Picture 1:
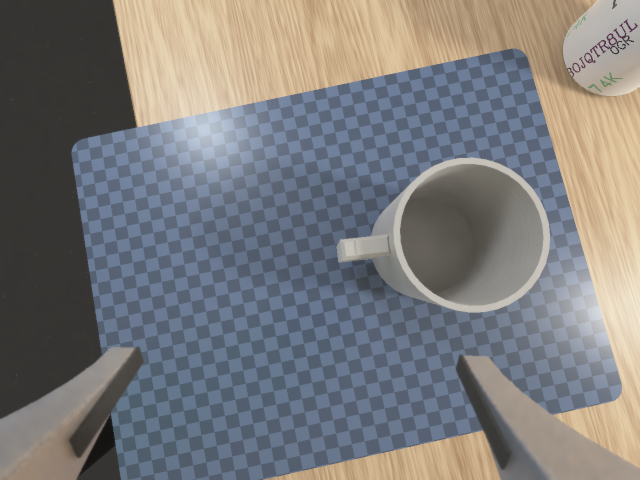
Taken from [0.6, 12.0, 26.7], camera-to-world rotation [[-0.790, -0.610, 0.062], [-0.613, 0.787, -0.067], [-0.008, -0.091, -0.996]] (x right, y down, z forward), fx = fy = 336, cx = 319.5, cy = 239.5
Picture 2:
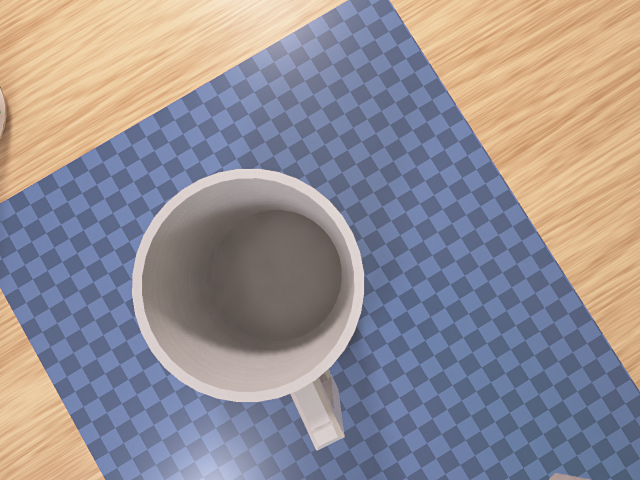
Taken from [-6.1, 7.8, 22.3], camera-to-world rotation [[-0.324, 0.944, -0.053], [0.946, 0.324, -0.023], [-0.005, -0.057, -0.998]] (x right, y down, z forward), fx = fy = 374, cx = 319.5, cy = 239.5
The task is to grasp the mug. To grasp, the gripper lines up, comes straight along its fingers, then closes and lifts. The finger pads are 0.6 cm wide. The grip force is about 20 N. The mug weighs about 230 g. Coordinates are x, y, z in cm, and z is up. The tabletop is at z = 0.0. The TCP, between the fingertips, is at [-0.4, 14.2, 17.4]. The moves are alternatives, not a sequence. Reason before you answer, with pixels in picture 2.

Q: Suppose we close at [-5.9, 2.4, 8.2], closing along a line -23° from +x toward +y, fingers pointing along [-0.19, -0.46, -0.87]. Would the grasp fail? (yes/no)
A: Open fingertips: [108, 303] and [260, 135]
Their height above the table: 8.2 cm
Way in: clear.
The fingers overlap it by 0.8 cm from their tips.
They meet a corner or a slope.
That's too steep for friction to hold.
Answer: yes

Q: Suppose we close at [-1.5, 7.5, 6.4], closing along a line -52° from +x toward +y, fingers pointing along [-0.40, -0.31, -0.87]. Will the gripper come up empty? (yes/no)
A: Open fingertips: [182, 396] and [375, 330]
Their height above the table: 6.4 cm
Way in: clear.
The fingers overlap it by 1.6 cm from their tips.
Width at the pads: 3.9 cm
Once gripped, the pads press on it head-on.
Weight: about 230 g
Center of mass: [273, 288]
The pads can hold that.
Answer: no

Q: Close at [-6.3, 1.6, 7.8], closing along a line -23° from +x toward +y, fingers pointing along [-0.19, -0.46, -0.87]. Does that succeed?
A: Open fingertips: [99, 287] and [247, 125]
Their height above the table: 7.8 cm
Way in: clear.
The fingers overlap it by 1.3 cm from their tips.
They meet a corner or a slope.
That's too steep for friction to hold.
Answer: No

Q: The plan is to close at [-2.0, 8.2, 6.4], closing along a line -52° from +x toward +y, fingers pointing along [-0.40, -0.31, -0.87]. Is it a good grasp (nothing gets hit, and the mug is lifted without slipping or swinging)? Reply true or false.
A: Open fingertips: [201, 390] and [394, 324]
Their height above the table: 6.4 cm
Way in: clear.
The fingers overlap it by 1.6 cm from their tips.
Width at the pads: 3.5 cm
Once gripped, the pads press on it head-on.
Weight: about 230 g
Center of mass: [273, 288]
The pads can hold that.
Answer: true

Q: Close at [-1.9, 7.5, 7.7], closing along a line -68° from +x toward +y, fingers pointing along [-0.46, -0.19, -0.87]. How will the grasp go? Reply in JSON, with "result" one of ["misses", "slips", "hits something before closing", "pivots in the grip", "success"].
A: Open fingertips: [168, 367] and [390, 356]
Their height above the table: 7.7 cm
Way in: clear.
The fingers overlap it by 1.5 cm from their tips.
They meet a corner or a slope.
That's too steep for friction to hold.
Answer: {"result": "slips"}

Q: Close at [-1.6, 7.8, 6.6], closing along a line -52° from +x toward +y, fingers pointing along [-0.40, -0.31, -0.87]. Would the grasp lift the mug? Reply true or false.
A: Open fingertips: [188, 399] and [384, 332]
Their height above the table: 6.6 cm
Way in: clear.
The fingers overlap it by 1.4 cm from their tips.
Width at the pads: 4.4 cm
Once gripped, the pads press on it head-on.
Weight: about 230 g
Center of mass: [273, 288]
The pads can hold that.
Answer: true
